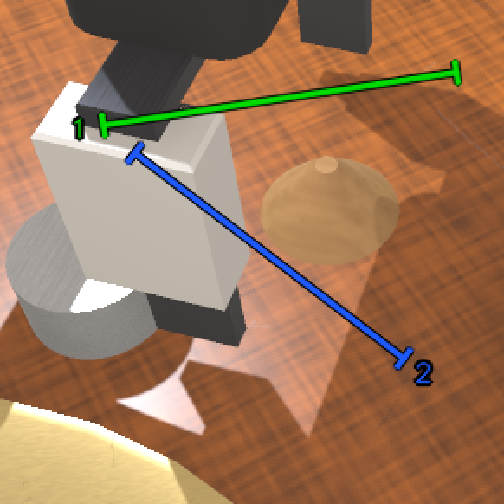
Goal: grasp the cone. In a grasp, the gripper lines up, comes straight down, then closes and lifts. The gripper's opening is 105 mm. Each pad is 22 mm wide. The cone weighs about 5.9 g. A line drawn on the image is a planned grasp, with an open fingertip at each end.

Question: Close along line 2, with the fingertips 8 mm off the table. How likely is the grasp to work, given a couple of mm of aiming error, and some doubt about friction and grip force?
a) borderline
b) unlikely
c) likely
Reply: b
